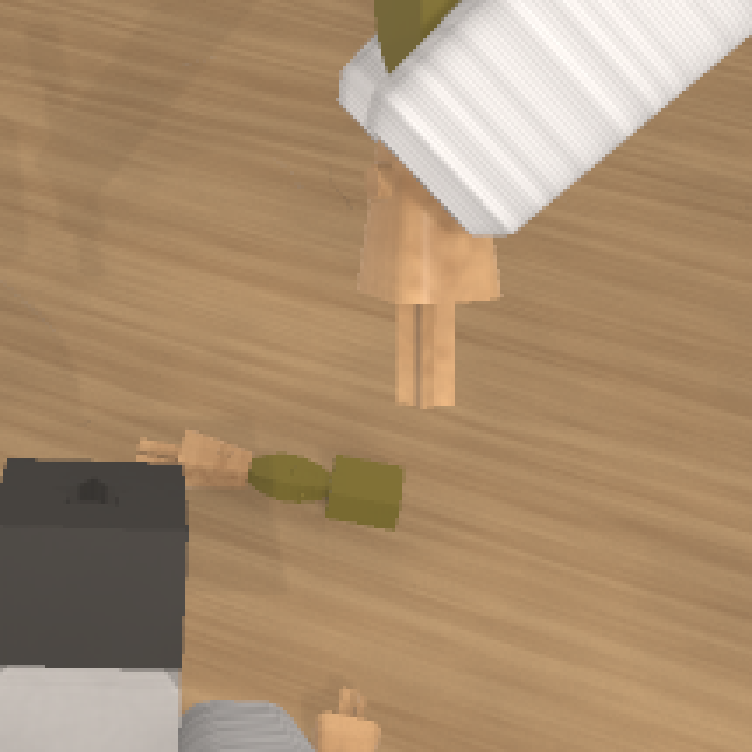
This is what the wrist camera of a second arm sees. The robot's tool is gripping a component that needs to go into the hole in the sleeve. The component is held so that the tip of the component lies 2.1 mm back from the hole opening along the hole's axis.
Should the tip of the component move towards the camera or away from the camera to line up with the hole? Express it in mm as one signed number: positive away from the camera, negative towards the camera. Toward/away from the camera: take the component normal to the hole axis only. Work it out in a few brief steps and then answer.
Tip at [427, 403], hole at [92, 492]
Gap along the axis ≈ 2.1 mm
Pushed straight in, it lands at [424, 429]
Its miss has a component of 83.5 px away from the camera
Scale that way ≈ 4.69 px/mm
Offset = 83.5 / 4.69 = 17.8 mm
Answer: -17.8
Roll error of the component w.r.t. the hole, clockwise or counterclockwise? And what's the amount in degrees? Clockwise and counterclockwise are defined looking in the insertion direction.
Hard to tell from this view: somewhere between 6° counterclockwise and 35° counterclockwise. I'd look again from closer, or from another side.
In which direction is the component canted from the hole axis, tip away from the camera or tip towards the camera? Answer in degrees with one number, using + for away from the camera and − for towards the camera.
-4
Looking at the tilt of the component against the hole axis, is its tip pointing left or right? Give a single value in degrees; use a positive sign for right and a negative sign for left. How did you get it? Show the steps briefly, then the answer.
Tip at [427, 403]
20 mm back along its center line: [427, 128]
If it were straight, that would be at [453, 130]
The difference has a component of 23.7 px left
At about 14.22 px/mm, that's 23.7 / 14.22 = 1.7 mm
Its rear end leans asin(1.7 / 20) = 5° that way, so its tip points right
Answer: 5
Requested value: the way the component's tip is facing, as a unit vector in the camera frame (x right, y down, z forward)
[0.03, 0.97, 0.22]
